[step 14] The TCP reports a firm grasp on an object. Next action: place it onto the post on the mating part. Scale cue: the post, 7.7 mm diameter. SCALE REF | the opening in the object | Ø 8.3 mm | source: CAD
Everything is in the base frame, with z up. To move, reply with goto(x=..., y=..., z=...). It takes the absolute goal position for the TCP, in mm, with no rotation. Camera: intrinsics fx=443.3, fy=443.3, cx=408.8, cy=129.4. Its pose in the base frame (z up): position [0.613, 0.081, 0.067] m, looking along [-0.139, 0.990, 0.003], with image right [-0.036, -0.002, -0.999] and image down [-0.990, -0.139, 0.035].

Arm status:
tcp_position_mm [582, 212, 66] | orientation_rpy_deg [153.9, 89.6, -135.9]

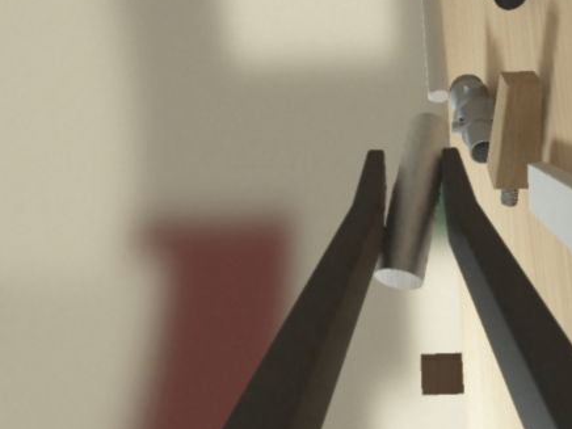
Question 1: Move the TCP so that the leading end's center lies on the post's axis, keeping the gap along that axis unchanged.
goto(x=582, y=212, z=62)
